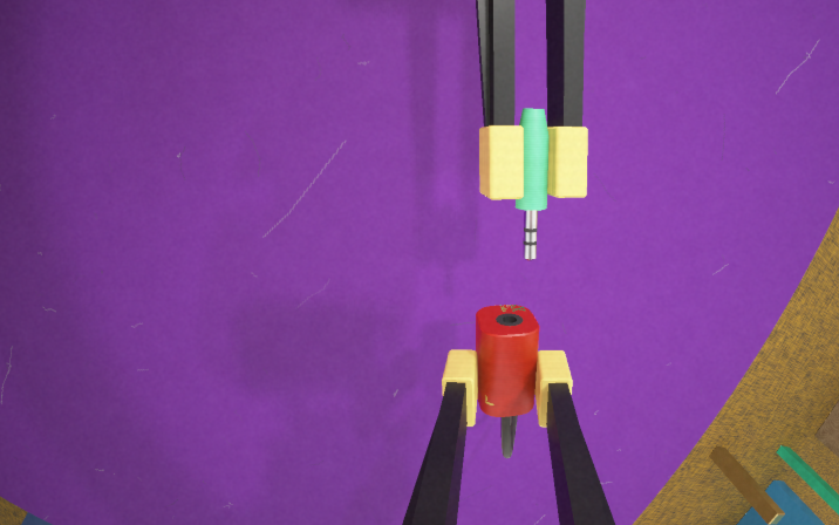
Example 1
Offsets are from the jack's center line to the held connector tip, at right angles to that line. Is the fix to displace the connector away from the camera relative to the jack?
No
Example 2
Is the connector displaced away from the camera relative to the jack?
Yes
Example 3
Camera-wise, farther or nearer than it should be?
Farther
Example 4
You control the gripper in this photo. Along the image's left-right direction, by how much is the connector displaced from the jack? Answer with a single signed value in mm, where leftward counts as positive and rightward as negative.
-4.7 mm
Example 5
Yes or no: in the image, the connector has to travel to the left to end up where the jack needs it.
Yes
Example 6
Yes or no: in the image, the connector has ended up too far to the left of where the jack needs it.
No
